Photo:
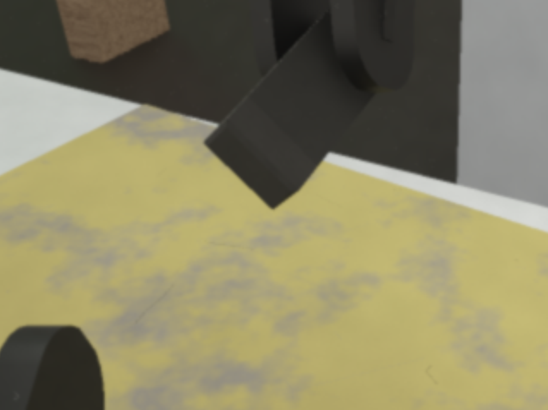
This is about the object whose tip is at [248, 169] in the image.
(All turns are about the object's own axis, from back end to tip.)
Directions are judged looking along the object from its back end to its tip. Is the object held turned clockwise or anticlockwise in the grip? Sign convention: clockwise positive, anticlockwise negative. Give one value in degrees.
24
